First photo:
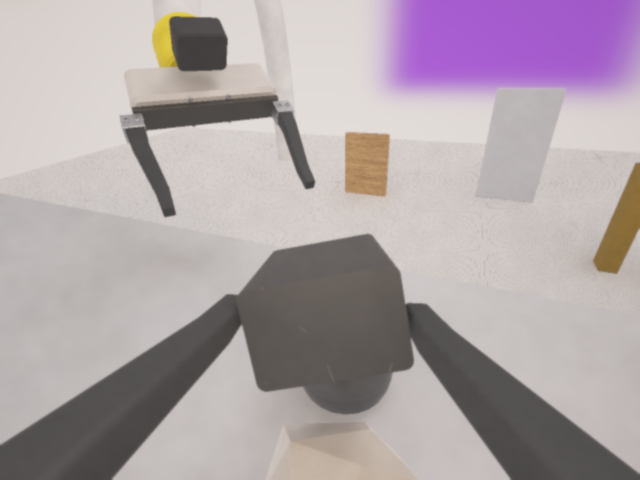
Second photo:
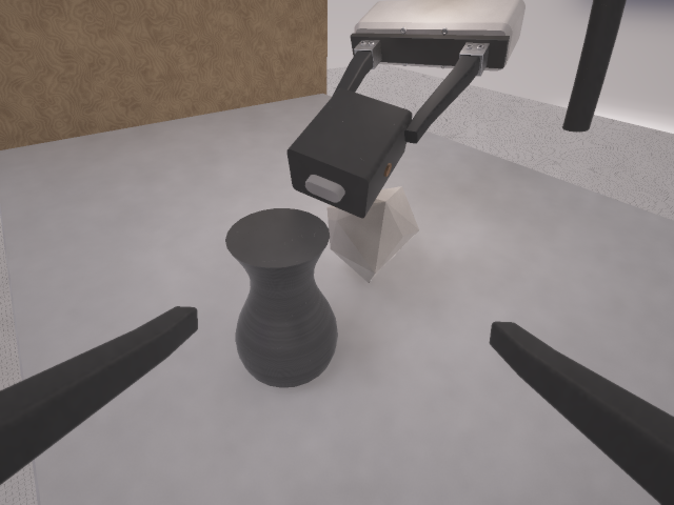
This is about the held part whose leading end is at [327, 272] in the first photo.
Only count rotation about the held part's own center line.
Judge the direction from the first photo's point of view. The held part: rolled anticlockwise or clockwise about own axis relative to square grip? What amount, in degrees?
13° anticlockwise
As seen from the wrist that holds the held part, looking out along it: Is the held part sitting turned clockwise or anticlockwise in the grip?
Anticlockwise
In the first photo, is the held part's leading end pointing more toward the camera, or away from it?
Away
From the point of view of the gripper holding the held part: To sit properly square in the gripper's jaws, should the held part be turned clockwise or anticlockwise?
Clockwise
